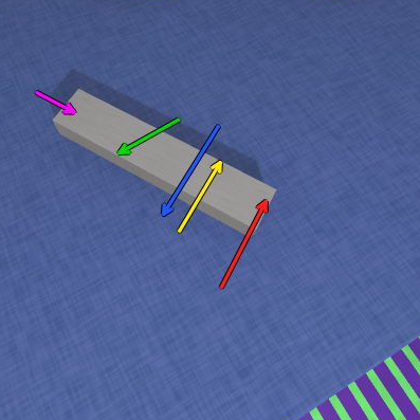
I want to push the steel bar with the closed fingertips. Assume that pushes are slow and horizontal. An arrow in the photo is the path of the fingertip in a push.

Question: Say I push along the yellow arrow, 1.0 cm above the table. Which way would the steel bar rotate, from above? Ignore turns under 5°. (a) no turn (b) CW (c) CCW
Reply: c
